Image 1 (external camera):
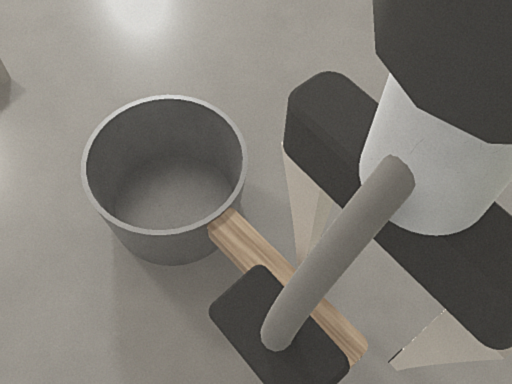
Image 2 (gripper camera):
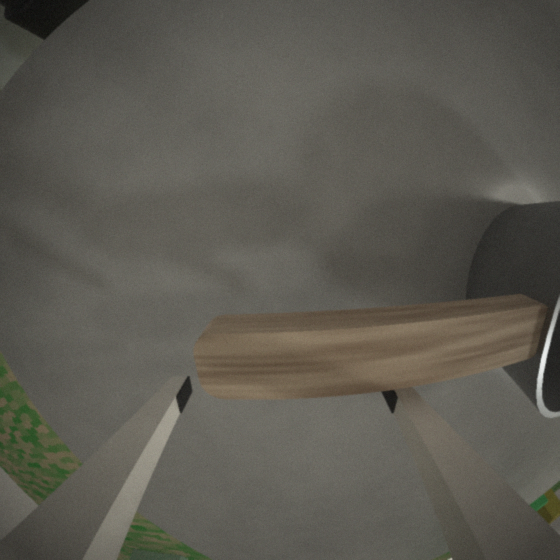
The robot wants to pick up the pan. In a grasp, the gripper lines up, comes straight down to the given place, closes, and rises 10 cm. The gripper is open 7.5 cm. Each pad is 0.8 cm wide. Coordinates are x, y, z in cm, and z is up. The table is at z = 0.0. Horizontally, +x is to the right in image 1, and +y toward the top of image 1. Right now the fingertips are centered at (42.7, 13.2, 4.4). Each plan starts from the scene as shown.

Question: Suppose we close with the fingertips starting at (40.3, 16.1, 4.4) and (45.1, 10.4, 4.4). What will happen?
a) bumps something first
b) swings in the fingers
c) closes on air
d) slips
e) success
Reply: c

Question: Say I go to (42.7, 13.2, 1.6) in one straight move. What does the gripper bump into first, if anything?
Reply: Nothing

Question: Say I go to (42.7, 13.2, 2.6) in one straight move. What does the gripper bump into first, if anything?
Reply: Nothing

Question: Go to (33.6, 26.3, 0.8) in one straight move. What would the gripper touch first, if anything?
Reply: The pan

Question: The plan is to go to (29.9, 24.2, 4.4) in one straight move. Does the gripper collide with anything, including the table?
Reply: Yes
